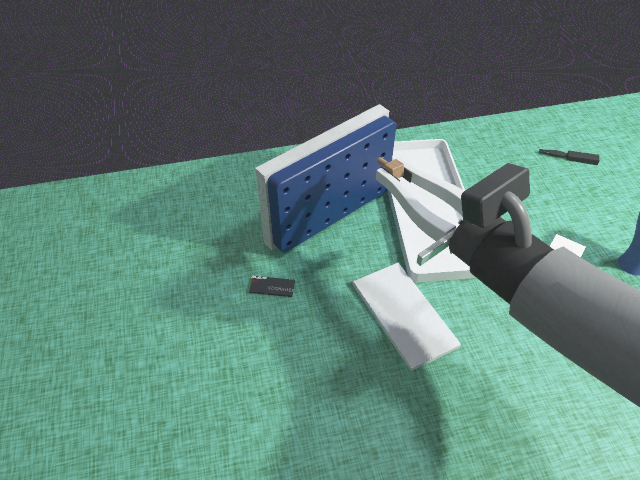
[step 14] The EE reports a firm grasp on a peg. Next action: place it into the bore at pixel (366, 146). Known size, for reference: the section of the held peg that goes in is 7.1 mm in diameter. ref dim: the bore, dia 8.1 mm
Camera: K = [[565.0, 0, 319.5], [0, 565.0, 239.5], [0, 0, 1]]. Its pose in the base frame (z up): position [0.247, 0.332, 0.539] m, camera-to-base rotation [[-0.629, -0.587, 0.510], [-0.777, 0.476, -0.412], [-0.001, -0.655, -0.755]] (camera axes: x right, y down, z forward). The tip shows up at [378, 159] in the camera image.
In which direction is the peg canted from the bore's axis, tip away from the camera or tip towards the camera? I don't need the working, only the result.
Away
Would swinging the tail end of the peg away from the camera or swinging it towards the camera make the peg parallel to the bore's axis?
Away
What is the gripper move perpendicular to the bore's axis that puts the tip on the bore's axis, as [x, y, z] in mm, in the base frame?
[0.0, -30.5, -29.8]
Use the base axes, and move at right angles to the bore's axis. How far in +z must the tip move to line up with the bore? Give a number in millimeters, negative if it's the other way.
-29.8
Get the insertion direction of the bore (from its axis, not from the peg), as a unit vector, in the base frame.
[1.00, 0.00, 0.00]
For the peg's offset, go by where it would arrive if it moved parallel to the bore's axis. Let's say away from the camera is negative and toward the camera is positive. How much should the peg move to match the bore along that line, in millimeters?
-42.5 mm
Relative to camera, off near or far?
Near
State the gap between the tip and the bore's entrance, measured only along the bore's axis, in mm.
49.4
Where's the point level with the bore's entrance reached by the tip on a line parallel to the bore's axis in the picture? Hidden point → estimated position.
[348, 137]
